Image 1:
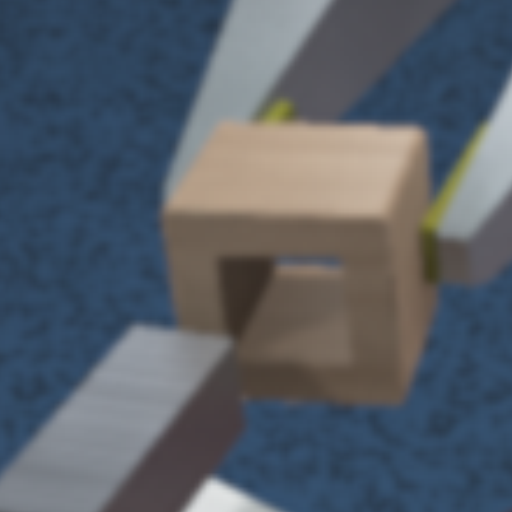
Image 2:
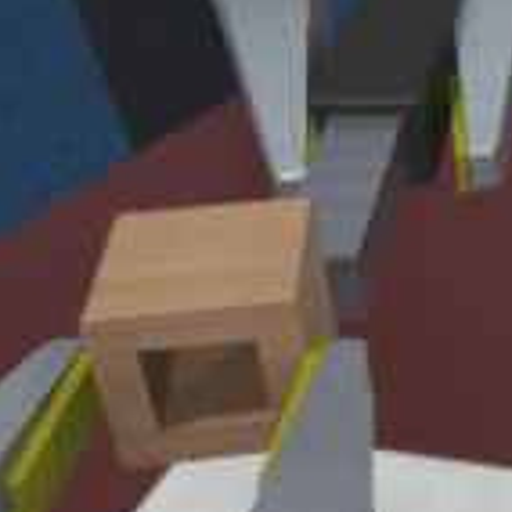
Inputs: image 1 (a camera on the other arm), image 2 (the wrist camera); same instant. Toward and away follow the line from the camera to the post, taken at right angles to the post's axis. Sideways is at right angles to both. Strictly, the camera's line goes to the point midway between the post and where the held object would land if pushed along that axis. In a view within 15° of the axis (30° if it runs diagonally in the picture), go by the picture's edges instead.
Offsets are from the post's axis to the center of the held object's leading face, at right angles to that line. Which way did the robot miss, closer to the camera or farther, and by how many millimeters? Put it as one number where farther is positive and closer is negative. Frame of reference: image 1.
-8.3 mm
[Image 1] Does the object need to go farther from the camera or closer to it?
Farther from the camera, by 8.3 mm.
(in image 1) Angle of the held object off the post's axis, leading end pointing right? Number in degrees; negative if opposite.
7
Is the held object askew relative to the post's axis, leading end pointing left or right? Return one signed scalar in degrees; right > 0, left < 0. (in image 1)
7
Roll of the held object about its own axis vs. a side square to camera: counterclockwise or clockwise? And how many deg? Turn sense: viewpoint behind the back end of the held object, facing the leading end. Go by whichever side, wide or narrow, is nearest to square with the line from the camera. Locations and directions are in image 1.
27 degrees clockwise
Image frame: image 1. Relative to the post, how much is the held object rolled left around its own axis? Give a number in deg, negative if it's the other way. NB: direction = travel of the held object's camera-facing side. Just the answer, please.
0
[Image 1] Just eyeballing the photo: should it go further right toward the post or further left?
It should go further left.
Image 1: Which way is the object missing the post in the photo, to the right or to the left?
It's missing it to the right.
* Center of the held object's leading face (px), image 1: (284, 311)
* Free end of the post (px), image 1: (190, 377)
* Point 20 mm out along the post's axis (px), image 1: (291, 251)
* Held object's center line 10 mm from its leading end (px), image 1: (315, 246)
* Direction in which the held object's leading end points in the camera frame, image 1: [-0.07, 0.45, -0.89]
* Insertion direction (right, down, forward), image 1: [-0.22, 0.44, -0.87]
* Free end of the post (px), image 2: (319, 290)
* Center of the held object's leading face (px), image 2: (231, 276)
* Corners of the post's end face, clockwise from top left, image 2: (269, 257), (355, 258), (366, 321), (283, 321)
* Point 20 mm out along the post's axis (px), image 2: (265, 439)
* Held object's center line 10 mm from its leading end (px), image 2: (215, 348)
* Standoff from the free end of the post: 0.37 cm
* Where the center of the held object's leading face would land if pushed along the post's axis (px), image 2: (242, 252)
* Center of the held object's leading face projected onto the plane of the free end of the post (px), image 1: (265, 336)
